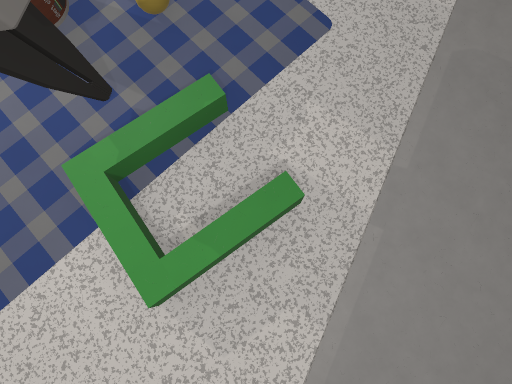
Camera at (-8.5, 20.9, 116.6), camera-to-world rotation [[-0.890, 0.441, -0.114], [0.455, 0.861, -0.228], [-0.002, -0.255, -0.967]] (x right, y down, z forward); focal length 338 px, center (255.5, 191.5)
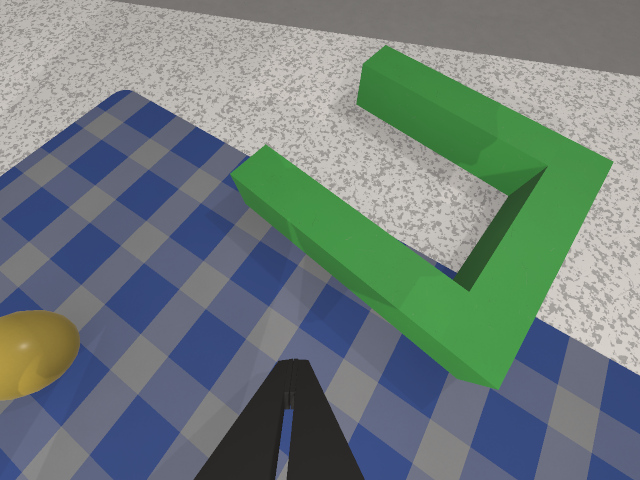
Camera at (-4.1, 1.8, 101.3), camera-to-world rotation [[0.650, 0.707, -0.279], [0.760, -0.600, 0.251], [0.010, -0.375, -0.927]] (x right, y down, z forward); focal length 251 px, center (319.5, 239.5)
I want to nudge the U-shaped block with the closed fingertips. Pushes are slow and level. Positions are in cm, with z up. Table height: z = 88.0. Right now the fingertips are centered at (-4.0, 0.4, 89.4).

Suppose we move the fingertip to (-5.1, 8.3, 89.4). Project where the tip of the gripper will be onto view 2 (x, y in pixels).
(401, 236)

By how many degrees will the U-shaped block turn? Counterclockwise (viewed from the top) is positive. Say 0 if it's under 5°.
0
